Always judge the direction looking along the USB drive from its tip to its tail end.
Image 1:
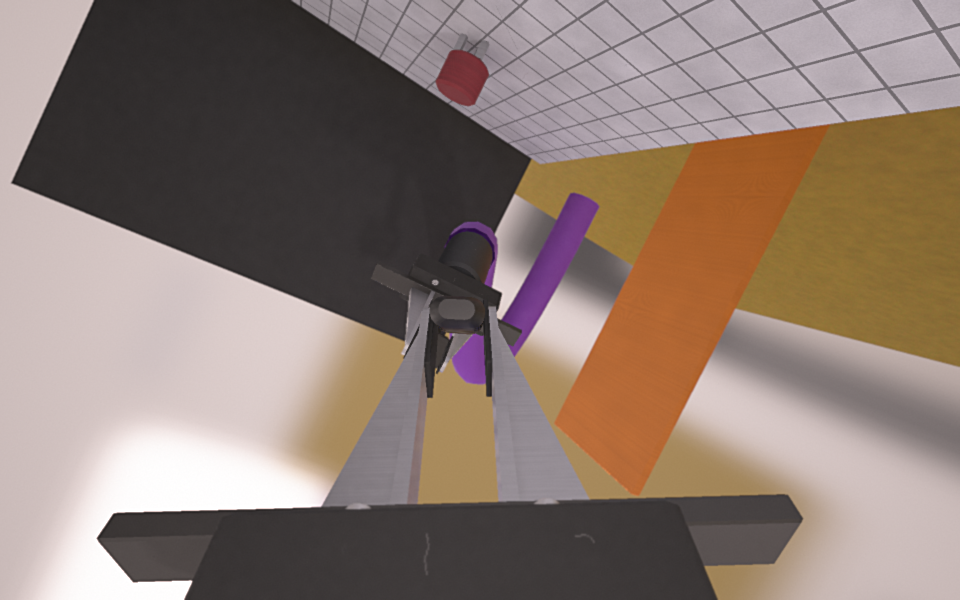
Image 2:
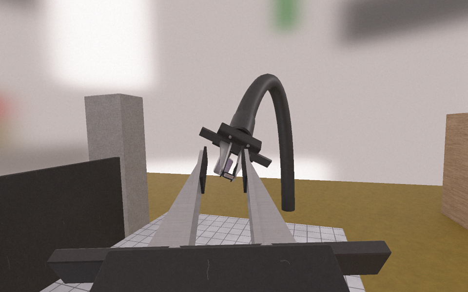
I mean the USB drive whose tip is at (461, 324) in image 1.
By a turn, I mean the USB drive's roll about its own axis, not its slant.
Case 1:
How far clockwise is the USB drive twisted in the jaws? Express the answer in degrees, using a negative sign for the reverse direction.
-4

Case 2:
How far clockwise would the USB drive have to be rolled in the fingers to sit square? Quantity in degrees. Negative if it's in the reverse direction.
4
